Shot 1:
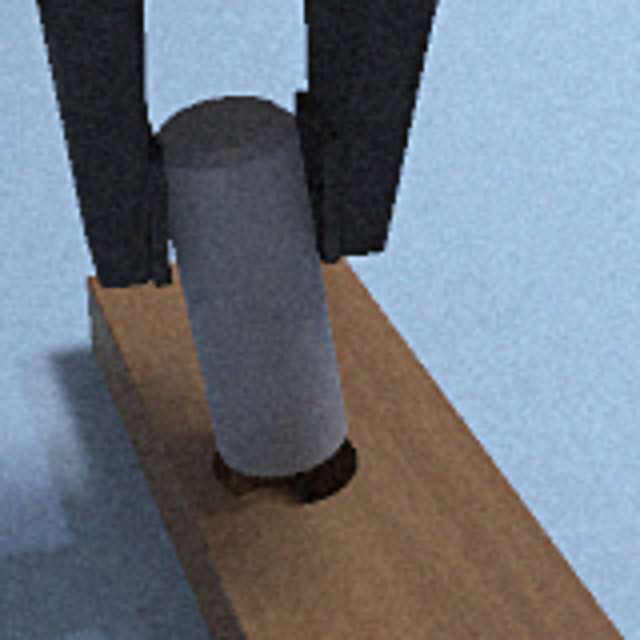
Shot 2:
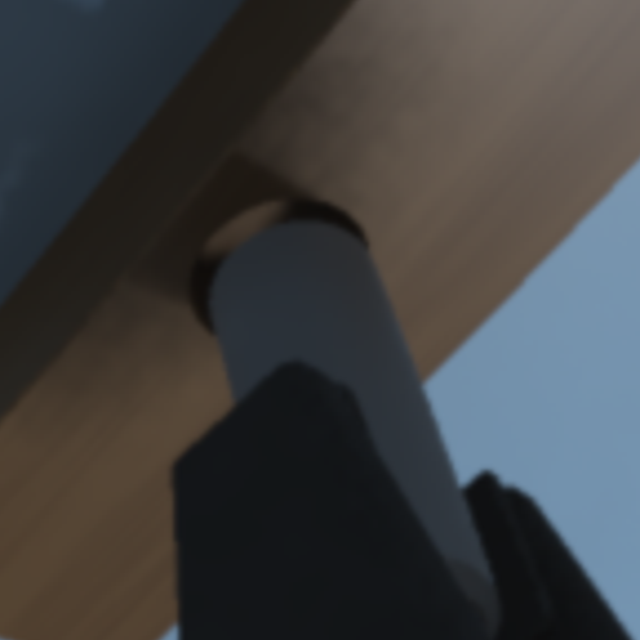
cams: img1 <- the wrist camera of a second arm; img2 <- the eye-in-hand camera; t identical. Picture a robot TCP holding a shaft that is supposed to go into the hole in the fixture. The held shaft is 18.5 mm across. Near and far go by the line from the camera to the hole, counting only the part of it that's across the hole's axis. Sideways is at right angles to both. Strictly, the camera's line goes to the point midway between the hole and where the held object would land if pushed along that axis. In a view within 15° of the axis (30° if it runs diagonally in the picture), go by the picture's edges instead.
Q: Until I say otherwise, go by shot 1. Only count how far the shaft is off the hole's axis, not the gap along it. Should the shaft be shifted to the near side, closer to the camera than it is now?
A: Yes
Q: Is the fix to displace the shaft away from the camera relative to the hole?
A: No
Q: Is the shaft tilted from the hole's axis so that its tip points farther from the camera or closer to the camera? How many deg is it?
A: farther, 1.5°
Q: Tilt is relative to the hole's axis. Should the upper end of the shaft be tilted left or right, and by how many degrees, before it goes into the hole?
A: Right, 8.3 degrees
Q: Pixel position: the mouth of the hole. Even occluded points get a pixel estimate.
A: (285,461)
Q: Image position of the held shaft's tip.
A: (284,442)
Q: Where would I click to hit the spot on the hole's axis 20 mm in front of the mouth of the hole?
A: (284,341)
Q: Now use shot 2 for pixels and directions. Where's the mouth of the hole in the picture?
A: (279,275)
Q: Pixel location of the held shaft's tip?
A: (292,286)
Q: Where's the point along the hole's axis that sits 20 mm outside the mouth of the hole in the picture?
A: (336,408)
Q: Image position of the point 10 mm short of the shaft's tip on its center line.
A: (311,345)
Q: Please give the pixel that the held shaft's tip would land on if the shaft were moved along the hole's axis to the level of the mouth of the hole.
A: (284,270)
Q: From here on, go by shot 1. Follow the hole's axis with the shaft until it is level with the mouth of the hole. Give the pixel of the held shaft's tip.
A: (284,457)
